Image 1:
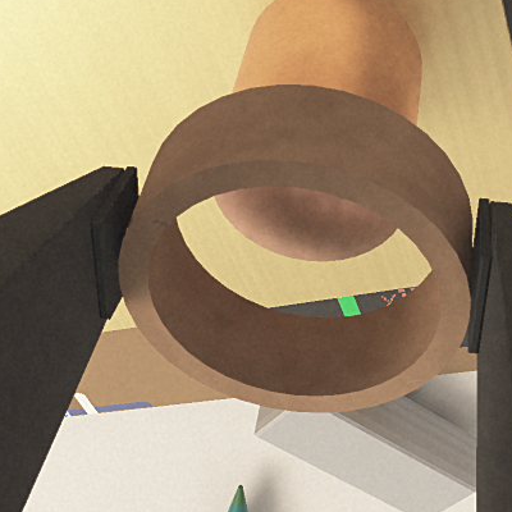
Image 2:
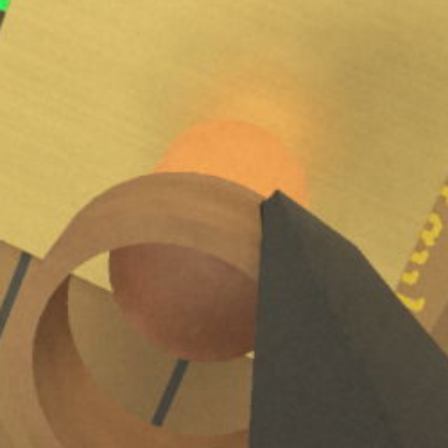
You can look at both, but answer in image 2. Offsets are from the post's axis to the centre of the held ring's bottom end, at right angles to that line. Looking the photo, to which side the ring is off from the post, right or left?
Right

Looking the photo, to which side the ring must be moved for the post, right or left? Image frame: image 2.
Left

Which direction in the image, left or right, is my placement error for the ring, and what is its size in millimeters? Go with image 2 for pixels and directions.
Right, 1 mm

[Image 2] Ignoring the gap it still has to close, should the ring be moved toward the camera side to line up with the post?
Yes
